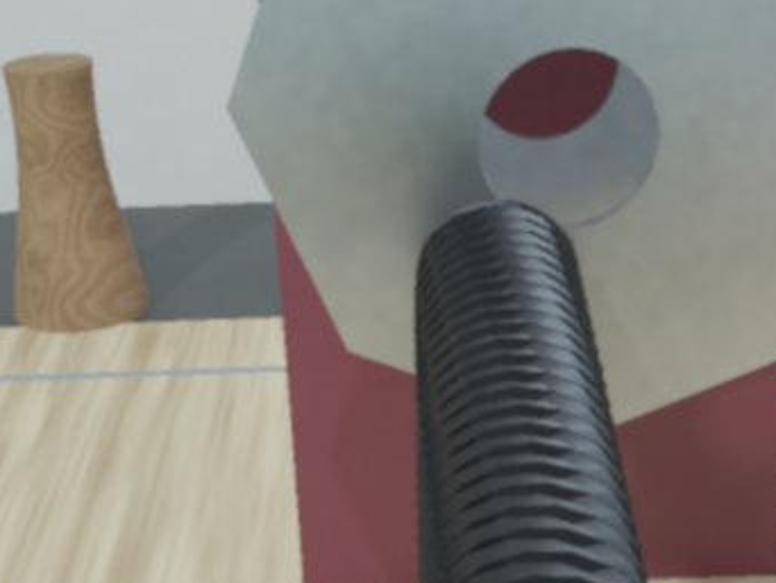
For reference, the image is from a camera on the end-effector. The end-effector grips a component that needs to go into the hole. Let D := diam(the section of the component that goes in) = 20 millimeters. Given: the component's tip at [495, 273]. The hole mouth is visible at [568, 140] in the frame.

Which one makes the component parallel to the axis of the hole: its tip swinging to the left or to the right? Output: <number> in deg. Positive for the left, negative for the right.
1.4
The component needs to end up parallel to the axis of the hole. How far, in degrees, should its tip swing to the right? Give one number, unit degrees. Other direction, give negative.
-1.4
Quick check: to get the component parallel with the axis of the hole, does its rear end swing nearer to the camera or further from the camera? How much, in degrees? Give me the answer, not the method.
4.7 degrees nearer
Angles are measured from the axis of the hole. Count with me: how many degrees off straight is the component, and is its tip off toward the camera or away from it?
4.7 degrees, toward the camera.
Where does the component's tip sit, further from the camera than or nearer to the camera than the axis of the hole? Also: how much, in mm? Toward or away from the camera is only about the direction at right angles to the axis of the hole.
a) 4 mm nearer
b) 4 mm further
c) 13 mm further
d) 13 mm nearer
c
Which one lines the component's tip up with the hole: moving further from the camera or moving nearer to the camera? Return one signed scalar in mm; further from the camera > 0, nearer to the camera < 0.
-13
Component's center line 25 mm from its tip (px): [507, 373]
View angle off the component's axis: 25.0 degrees
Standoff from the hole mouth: 1 mm
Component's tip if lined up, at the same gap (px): [569, 143]
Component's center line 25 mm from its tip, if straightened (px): [508, 355]
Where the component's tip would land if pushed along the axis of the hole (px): [495, 270]
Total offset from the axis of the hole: 17 mm
